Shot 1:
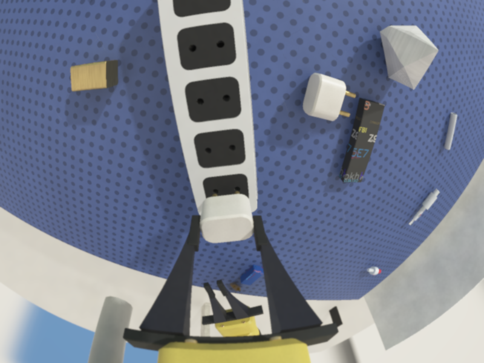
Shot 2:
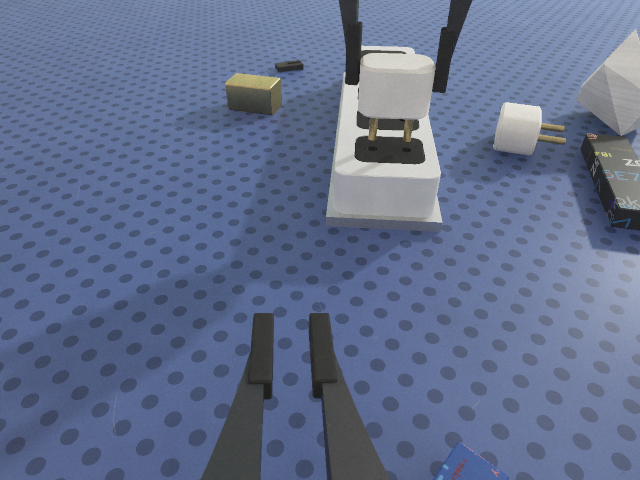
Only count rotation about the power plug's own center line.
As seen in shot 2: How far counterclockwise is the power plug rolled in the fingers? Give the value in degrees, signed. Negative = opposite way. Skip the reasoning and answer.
8
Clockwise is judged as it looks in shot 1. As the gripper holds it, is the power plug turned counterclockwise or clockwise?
counterclockwise
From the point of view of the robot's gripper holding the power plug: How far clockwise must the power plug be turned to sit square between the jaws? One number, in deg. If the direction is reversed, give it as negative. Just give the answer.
8
